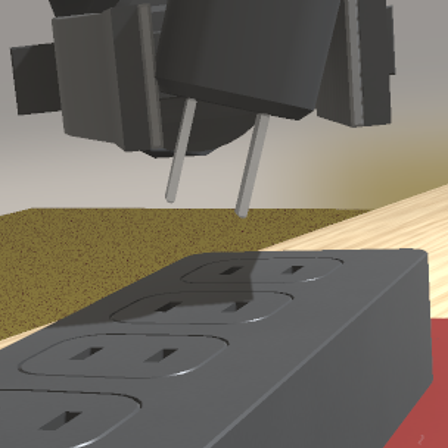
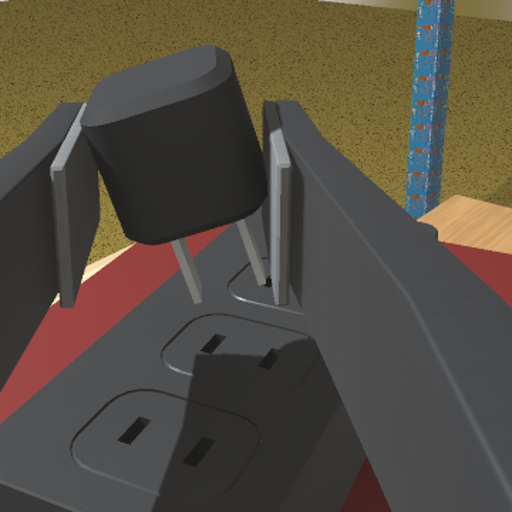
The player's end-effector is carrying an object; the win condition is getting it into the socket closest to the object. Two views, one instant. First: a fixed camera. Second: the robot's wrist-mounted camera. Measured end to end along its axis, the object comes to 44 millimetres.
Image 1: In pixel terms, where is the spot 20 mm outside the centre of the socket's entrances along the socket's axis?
[191, 193]
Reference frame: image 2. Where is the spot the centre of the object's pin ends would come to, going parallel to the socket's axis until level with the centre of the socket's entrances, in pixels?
[230, 362]
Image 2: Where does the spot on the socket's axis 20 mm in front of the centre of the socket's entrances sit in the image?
[241, 261]
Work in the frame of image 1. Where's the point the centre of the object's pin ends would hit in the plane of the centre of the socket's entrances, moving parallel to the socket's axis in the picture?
[212, 300]
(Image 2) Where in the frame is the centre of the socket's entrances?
[241, 350]
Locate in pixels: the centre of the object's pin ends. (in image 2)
[230, 286]
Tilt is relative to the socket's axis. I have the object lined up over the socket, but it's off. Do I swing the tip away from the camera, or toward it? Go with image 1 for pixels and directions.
Away from the camera.
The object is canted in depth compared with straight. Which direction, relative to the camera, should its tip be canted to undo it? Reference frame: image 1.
Away from the camera
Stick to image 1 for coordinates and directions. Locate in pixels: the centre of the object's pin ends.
[204, 208]
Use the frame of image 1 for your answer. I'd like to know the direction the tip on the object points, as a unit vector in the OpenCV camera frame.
[-0.20, 0.96, 0.21]
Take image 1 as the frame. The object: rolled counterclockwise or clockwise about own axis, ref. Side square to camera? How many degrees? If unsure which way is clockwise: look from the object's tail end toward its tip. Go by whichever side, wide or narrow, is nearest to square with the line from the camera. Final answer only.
6 deg counterclockwise
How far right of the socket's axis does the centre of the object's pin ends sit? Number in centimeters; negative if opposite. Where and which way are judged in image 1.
0.21
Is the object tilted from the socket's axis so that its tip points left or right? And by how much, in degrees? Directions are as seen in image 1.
18 deg left
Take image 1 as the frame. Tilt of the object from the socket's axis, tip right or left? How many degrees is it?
18 deg left
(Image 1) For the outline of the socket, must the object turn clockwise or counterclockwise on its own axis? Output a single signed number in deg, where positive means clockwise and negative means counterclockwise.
27
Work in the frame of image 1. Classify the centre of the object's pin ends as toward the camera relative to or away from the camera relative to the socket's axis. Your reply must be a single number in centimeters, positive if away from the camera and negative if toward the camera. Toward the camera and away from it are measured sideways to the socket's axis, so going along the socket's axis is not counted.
0.41
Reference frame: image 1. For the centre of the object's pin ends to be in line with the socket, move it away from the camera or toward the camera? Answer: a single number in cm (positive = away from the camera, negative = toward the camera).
-0.41
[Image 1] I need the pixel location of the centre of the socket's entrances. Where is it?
[201, 306]
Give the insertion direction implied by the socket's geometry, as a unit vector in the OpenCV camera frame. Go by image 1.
[0.11, 0.96, 0.24]
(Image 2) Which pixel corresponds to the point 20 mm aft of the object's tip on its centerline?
[197, 196]
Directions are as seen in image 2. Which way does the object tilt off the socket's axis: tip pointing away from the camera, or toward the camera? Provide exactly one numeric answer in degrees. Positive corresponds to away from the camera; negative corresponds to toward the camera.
3
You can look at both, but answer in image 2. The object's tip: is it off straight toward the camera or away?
Away, by 3°.
